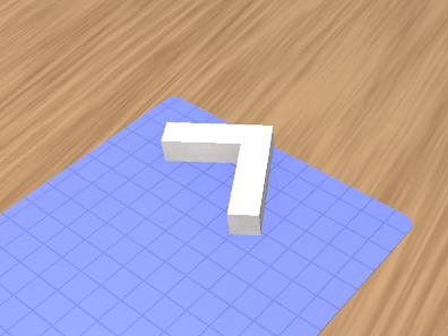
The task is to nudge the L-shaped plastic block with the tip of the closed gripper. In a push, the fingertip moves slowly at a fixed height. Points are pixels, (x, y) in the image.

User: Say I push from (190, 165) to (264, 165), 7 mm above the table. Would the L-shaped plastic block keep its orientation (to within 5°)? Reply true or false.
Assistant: true
